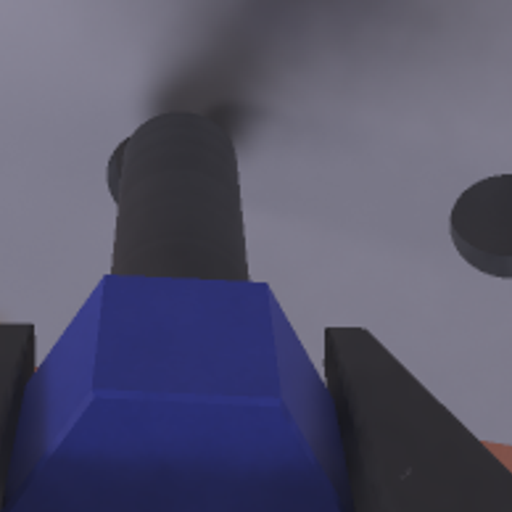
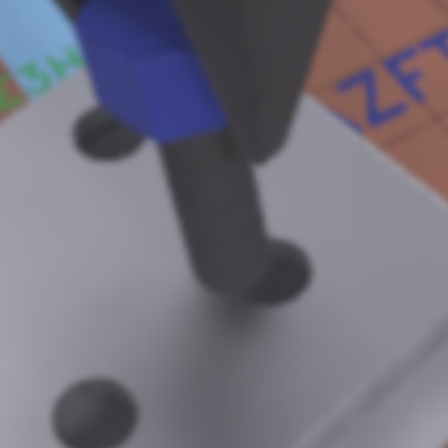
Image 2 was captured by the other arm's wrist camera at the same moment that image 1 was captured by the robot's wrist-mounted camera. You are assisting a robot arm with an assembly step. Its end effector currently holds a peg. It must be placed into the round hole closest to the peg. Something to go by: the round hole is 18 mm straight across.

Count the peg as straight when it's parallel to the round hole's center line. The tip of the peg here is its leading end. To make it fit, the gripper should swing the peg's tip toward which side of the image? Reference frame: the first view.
Right
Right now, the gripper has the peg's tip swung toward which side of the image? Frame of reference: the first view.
Left
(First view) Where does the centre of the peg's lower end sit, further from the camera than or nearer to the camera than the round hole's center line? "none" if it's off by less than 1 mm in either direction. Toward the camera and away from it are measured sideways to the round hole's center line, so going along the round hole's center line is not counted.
Nearer
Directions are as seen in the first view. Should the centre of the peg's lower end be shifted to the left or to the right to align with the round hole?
Left
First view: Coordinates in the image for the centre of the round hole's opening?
(160, 180)
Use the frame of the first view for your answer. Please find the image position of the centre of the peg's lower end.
(179, 157)
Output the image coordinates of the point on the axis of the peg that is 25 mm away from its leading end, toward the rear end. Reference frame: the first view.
(179, 248)
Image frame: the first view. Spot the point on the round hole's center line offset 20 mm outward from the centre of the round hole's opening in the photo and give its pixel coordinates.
(135, 248)
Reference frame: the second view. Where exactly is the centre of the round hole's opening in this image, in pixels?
(271, 271)
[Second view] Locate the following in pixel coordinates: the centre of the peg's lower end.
(233, 267)
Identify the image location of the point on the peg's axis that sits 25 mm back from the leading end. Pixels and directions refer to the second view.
(213, 186)
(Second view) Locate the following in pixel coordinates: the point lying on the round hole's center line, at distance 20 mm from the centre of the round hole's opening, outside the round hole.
(270, 218)
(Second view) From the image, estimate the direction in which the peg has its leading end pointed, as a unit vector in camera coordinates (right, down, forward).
[0.12, 0.62, 0.77]
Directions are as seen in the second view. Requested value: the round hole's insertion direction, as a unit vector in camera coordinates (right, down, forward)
[0.00, 0.53, 0.85]
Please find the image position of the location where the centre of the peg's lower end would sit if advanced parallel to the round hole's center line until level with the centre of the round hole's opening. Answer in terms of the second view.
(234, 281)
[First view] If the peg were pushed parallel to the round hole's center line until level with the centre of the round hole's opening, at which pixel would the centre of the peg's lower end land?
(185, 140)
